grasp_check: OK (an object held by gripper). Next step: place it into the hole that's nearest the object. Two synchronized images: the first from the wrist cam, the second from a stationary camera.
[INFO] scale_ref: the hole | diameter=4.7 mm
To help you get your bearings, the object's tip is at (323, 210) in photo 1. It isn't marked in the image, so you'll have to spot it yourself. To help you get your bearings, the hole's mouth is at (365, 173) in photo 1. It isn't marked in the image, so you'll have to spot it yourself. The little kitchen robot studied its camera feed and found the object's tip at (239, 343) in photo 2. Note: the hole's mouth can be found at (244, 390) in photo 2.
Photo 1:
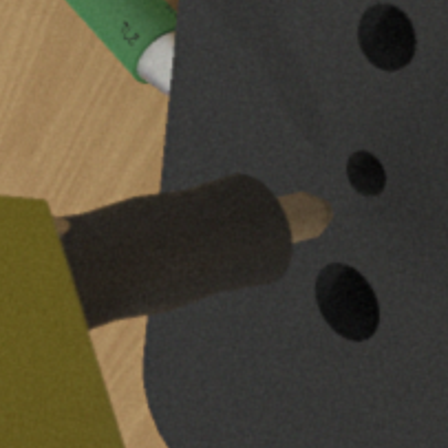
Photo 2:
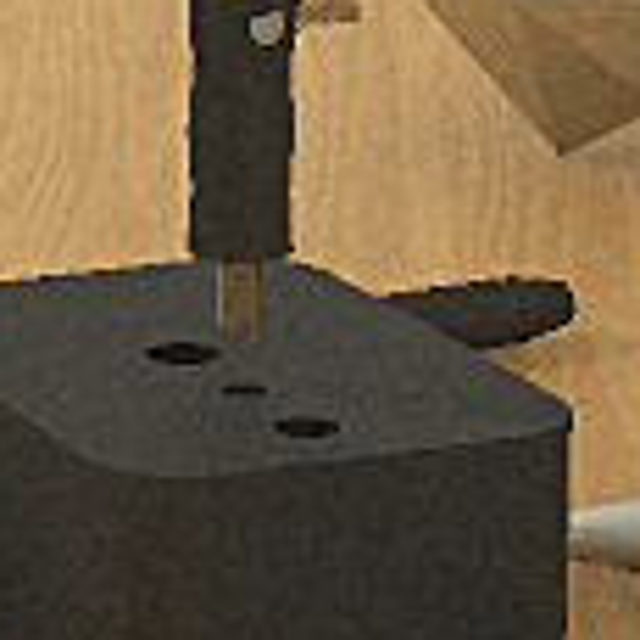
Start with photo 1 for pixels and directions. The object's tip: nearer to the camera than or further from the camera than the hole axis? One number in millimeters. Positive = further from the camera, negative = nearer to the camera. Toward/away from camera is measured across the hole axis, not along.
+3
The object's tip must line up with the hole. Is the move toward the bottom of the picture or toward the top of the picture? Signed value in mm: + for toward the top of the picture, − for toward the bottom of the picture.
+2
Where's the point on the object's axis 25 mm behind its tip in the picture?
(117, 261)
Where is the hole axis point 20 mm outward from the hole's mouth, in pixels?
(204, 212)
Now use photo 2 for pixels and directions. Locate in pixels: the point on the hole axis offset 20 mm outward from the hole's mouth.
(246, 190)
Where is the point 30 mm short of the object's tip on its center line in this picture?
(242, 43)
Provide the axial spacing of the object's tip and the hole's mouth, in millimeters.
4 mm
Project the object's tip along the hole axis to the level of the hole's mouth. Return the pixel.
(238, 379)
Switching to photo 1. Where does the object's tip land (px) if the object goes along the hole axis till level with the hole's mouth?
(351, 203)
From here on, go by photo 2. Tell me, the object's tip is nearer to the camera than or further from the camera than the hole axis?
Further
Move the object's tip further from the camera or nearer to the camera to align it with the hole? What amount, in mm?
Nearer, 4 mm
